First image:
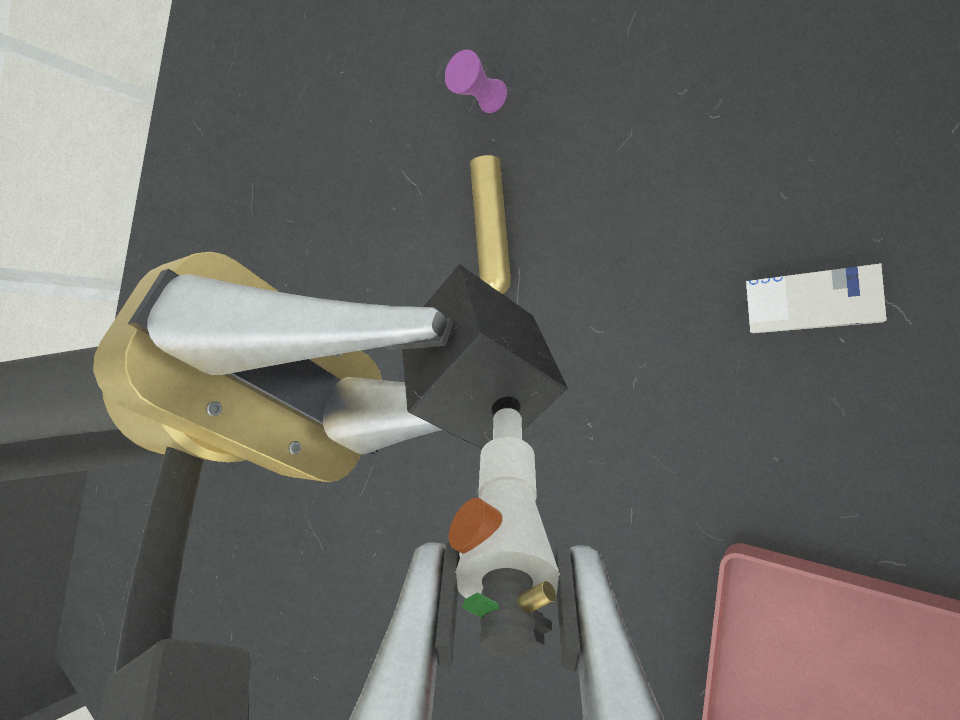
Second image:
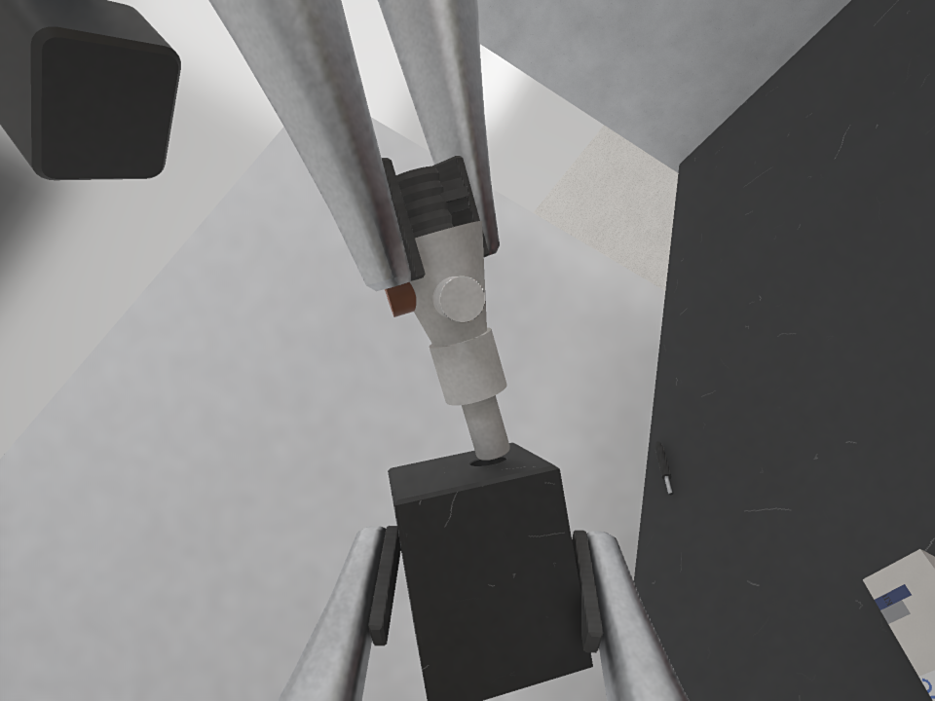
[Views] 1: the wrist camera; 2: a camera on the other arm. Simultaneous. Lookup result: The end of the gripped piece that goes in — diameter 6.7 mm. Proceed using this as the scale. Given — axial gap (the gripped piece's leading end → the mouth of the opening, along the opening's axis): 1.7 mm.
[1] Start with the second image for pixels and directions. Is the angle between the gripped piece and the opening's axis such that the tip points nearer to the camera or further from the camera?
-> Further

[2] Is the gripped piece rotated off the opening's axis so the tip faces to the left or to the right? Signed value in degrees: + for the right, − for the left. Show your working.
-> Tip at (493, 452)
50 mm back along its center line: (417, 192)
If it were straight, that would be at (450, 195)
The difference has a component of 30.5 px to the left
At about 5.45 px/mm, that's 30.5 / 5.45 = 5.6 mm
Its rear end leans asin(5.6 / 50) = 6° that way, so its tip points to the right
Answer: 6

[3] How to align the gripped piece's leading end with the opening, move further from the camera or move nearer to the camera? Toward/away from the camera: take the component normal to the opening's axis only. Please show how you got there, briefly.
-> The second image: tip at (493, 452), opening at (488, 460)
The first image: tip at (507, 418), opening at (506, 408)
Let g be the gap along the axis, d the offset away from the second image's camera, and s the offset to the right in the second image
s ≈ 1.3 mm
In the second image it looks 1.4 mm out along the axis: 0.97 g + 0.22 d = 1.4
In the first image it looks -0.4 mm across the axis (right is positive): 0.92 d + 0.39 s = -0.4
Solving: g = 1.7 mm, d = -1.0 mm
Answer: Further

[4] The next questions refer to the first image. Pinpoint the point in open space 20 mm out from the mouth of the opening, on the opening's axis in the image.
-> (525, 470)

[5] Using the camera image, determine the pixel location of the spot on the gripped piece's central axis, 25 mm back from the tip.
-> (507, 502)

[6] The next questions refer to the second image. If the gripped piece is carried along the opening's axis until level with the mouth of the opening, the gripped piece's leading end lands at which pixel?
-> (495, 460)

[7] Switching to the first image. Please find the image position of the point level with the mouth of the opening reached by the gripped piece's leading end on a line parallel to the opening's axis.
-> (506, 413)

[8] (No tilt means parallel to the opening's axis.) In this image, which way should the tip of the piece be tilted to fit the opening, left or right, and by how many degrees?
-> Left, 12 degrees

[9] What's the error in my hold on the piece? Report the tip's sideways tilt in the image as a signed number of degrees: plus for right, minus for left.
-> 12°
